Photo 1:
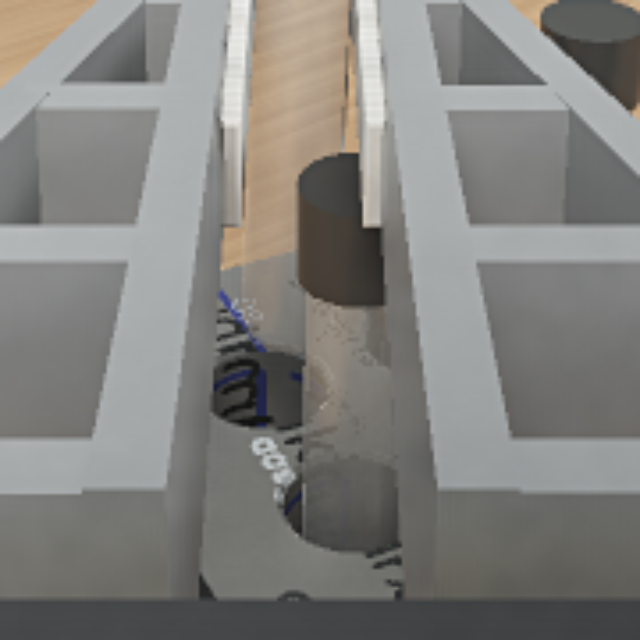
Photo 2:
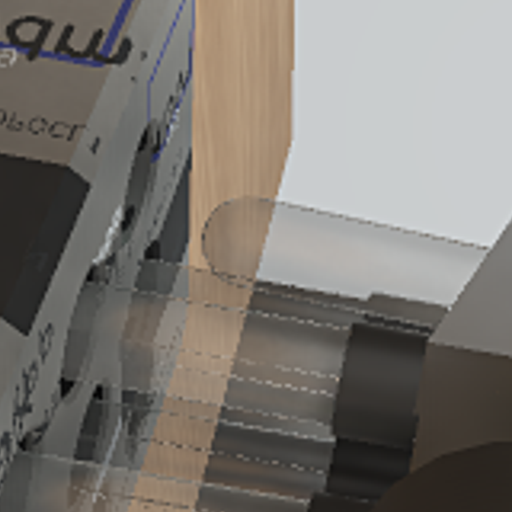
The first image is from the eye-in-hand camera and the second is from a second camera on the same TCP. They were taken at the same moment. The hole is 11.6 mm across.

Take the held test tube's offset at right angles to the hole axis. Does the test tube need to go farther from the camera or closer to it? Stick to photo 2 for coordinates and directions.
Farther from the camera, by 2 mm.

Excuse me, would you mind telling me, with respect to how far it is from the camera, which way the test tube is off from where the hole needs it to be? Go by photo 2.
Too near the camera

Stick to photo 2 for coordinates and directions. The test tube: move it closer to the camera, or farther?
Farther

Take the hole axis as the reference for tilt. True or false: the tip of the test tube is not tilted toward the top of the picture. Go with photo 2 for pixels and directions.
False

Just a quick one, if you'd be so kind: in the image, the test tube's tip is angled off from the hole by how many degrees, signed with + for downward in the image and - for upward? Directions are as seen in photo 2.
-2°

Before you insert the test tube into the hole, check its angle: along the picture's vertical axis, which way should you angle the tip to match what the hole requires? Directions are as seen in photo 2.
Down

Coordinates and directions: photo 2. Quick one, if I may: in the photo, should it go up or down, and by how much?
Up, 3 mm
